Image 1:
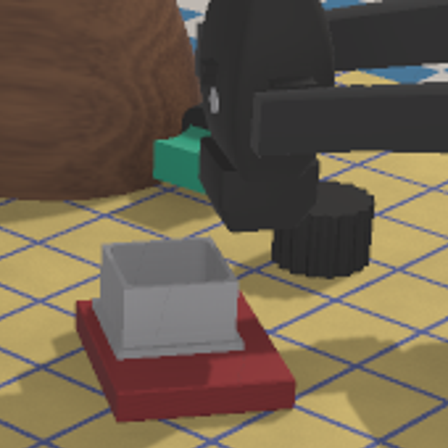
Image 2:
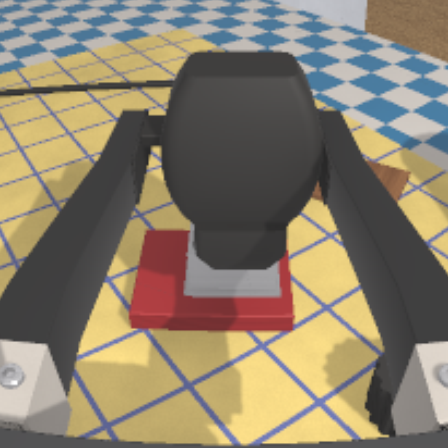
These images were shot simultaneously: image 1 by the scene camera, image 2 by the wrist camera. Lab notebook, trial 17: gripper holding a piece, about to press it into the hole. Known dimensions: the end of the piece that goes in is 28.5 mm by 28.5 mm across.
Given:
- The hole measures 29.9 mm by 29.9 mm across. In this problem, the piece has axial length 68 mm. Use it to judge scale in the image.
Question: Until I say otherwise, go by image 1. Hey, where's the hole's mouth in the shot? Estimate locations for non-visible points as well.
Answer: (168, 262)
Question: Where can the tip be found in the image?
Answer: (254, 217)
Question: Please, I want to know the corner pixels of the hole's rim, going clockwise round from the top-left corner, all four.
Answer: (107, 245), (206, 238), (231, 279), (128, 287)
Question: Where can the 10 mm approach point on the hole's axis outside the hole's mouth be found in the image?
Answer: (170, 229)
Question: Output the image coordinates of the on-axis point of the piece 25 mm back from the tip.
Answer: (260, 133)
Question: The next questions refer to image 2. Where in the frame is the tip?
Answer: (239, 249)
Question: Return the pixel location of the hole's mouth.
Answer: (232, 226)
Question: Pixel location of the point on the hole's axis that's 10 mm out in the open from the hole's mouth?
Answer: (232, 206)
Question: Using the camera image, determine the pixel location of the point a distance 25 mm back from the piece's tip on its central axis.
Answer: (240, 190)
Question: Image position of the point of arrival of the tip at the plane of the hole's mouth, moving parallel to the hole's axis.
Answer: (239, 271)
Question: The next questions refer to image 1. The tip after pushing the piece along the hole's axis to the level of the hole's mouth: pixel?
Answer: (252, 252)
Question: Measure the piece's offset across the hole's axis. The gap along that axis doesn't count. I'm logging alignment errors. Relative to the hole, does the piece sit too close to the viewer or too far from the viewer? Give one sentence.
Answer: It sits too far from the viewer.
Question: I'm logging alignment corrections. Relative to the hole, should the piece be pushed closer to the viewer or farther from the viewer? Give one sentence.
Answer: It should be pushed closer to the viewer.
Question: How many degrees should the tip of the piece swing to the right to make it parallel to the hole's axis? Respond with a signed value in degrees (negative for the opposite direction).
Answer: 0
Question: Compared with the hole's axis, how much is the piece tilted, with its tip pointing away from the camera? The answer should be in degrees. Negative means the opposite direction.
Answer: 0
